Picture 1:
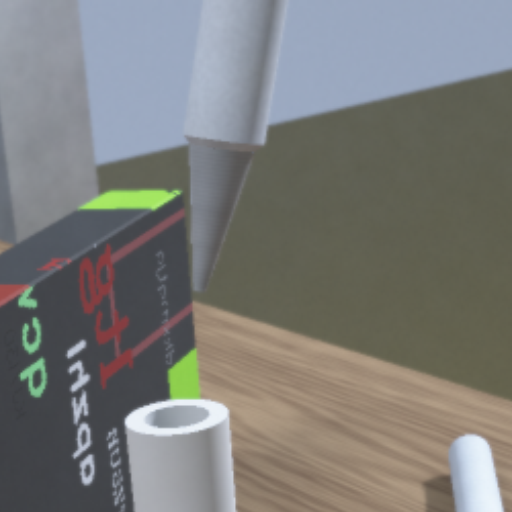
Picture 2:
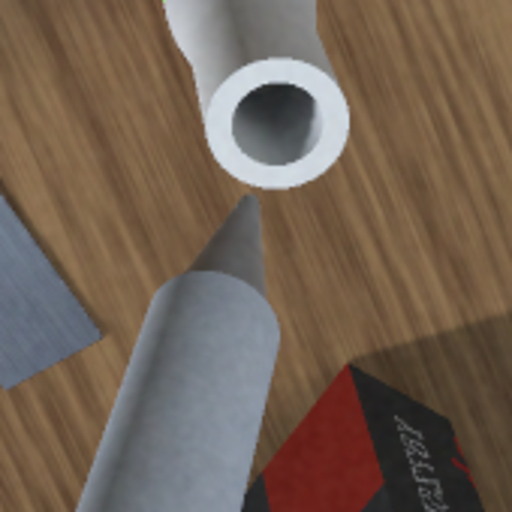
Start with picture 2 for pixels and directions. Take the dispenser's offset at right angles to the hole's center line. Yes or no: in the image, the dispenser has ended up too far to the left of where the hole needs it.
Yes

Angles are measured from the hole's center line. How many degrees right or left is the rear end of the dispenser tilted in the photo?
15° left.
